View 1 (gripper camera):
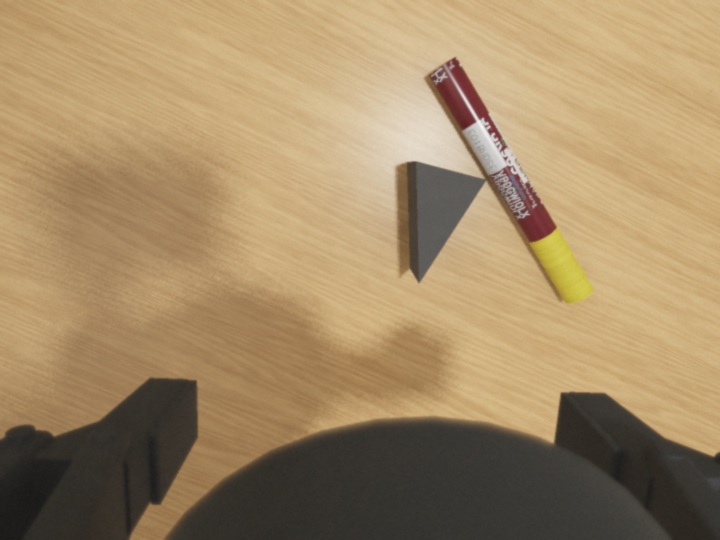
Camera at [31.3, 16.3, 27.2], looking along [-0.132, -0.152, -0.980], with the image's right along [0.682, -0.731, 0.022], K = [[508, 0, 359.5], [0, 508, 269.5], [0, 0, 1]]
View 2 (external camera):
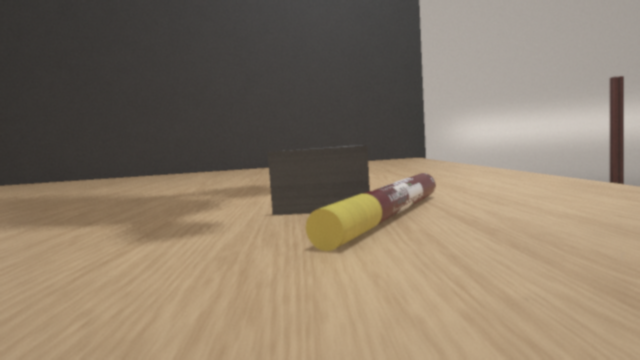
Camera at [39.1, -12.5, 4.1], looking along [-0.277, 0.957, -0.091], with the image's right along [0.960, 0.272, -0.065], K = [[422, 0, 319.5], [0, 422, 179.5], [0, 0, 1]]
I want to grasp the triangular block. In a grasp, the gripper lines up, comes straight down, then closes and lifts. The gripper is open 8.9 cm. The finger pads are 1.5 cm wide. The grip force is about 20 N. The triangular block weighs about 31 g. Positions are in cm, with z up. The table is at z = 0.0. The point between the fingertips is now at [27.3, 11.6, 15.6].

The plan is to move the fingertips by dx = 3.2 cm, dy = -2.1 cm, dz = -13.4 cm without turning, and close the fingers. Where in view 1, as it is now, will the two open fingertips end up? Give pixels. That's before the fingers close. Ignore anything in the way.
[349, 266] and [525, 273]

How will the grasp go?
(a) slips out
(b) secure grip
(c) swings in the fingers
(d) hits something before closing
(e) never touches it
b
